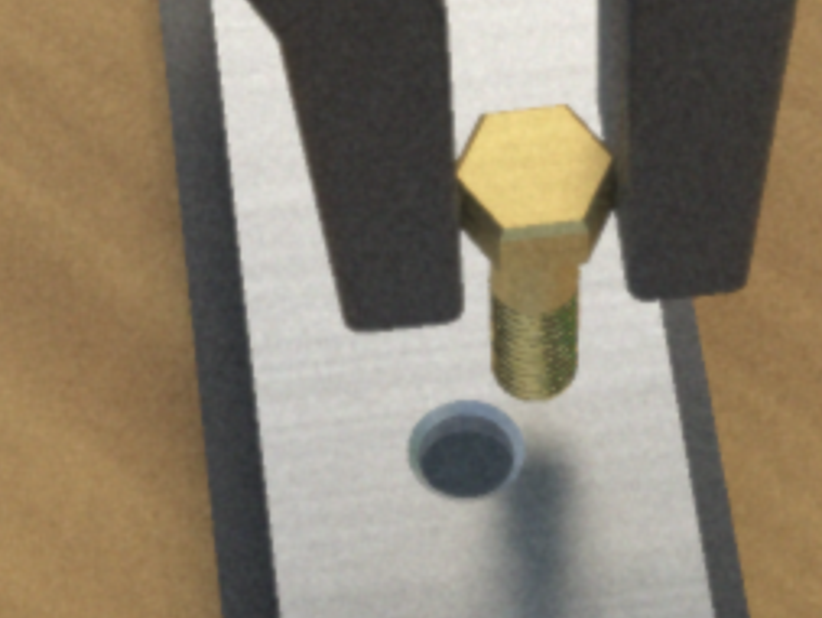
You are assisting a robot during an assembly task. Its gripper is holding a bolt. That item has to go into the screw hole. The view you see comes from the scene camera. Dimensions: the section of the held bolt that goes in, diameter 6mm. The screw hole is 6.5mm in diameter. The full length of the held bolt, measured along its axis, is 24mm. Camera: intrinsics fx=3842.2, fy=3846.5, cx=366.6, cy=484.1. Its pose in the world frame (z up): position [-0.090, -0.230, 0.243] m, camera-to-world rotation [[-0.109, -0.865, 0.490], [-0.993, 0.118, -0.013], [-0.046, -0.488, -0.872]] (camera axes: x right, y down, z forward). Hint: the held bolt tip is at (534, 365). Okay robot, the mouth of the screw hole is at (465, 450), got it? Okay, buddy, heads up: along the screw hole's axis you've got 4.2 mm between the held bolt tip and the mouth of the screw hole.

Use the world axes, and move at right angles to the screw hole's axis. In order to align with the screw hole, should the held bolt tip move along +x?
no
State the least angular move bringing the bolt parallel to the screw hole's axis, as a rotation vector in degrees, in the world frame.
[0, 1, 0]
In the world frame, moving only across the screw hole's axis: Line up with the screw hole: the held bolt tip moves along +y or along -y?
+y
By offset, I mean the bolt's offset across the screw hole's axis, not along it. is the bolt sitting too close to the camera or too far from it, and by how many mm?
too far from the camera, 4 mm
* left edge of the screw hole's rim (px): (417, 452)
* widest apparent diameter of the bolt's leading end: 87 px
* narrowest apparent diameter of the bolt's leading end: 76 px
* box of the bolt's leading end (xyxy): [491, 327, 577, 403]
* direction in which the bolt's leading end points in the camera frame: [0.04, 0.47, 0.88]
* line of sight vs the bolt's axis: 30°
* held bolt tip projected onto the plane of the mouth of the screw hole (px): (535, 397)
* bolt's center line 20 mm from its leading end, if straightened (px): (531, 198)
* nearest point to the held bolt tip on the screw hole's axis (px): (464, 419)
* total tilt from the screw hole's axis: 1°
